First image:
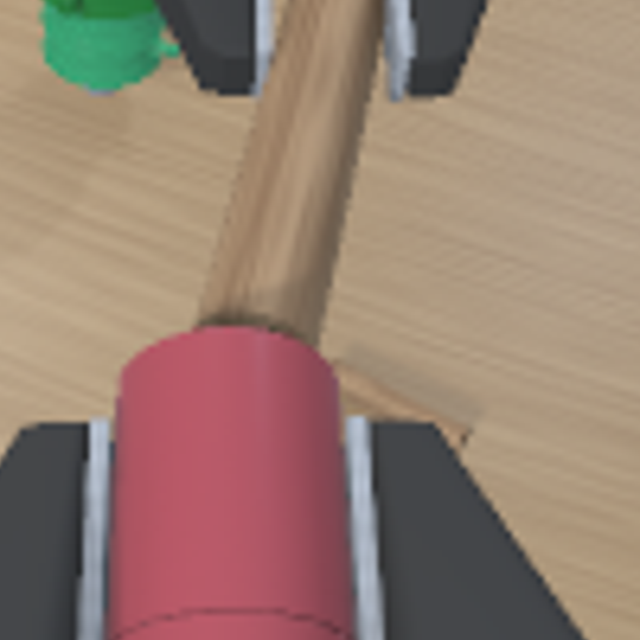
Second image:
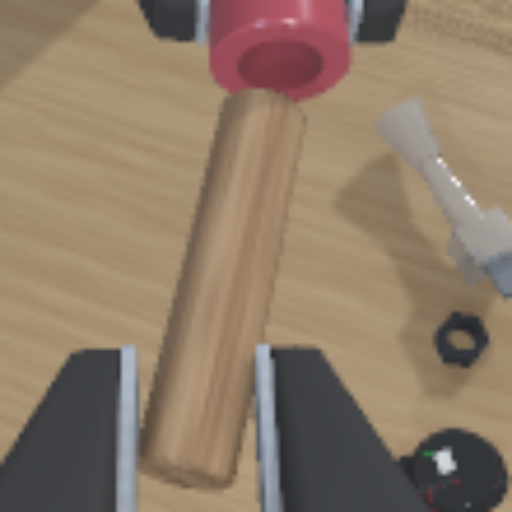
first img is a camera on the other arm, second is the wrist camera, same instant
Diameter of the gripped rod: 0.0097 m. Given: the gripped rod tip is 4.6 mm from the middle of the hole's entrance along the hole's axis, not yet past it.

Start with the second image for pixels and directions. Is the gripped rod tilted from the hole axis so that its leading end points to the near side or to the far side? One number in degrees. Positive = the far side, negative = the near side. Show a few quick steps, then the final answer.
If it were straight, the gripped rod would be seen about 57° from end-on
It's seen about 56° from end-on
Its rear end leans 57 - 56 = 1° to the near side, so its leading end points to the far side
Answer: 1
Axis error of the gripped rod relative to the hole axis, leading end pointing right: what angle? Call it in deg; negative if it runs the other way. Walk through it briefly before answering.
Leading end at x=264, y=111
30 mm back along its center line: x=209, y=359
If it were straight, that would be at x=276, y=365
The difference has a component of 66.3 px left
At about 10.26 px/mm, that's 66.3 / 10.26 = 6.5 mm
Its rear end leans asin(6.5 / 30) = 13° that way, so its leading end points right
Answer: 13
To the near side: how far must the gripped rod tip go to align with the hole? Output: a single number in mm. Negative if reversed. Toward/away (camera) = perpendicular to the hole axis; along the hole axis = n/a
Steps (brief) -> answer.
The second image: leading end at x=264, y=111, hole at x=280, y=66
The first image: leading end at x=251, y=354, hole at x=228, y=388
Let g be the gap along the axis, d the offset away from the second image's camera, and s the offset to the right in the second image
s ≈ -2.1 mm
In the second image it looks 4.9 mm out along the axis: 0.81 g + 0.58 d + 0.01 s = 4.9
In the first image it looks 2.6 mm out along the axis: 0.83 g - 0.55 d + 0.07 s = 2.6
Solving: g = 4.6 mm, d = 2.0 mm
Answer: 2.0
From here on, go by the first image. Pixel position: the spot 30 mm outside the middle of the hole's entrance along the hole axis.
x=225, y=100
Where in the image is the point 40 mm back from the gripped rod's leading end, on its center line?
x=335, y=15
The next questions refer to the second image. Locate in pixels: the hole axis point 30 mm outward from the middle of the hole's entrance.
x=294, y=314
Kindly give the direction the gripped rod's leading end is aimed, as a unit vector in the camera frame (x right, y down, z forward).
[0.19, -0.75, 0.63]
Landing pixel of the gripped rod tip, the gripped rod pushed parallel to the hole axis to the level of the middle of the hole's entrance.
x=262, y=77
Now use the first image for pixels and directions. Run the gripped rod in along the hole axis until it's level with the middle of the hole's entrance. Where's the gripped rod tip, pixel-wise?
x=253, y=404
